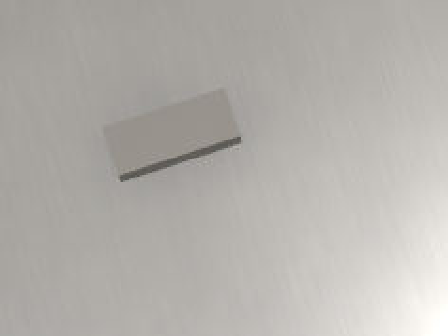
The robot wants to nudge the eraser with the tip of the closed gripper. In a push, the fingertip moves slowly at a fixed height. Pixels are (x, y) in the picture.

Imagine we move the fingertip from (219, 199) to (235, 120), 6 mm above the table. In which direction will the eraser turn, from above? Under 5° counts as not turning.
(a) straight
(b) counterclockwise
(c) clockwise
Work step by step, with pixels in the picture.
In the picture, it goes mostly up.
The center of mass is at (172, 135).
The push's line passes right of the center of mass.
Pushing up, right of the center of mass, turns it counterclockwise.
Answer: b
